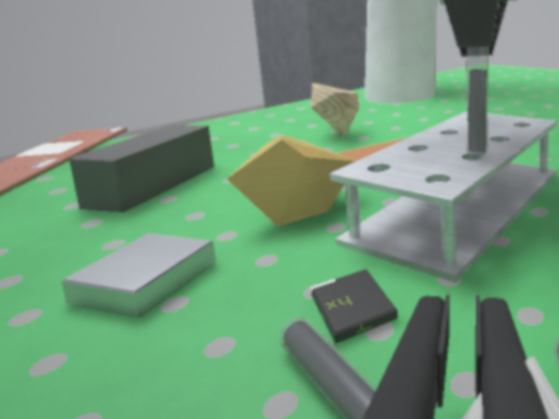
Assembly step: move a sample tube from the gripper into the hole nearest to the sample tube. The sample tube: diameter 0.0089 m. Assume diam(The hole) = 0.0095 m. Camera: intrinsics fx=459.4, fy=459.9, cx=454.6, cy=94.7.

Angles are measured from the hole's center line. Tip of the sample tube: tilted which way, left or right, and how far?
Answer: 2° to the left
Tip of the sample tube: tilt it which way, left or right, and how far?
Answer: 2° to the right
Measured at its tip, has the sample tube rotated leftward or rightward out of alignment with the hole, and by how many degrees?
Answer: Leftward, 2°
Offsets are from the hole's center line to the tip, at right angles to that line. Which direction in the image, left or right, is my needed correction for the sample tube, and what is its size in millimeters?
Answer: Left, 1.9 mm
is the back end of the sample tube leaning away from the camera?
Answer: yes
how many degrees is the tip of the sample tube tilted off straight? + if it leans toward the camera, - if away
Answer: +15°
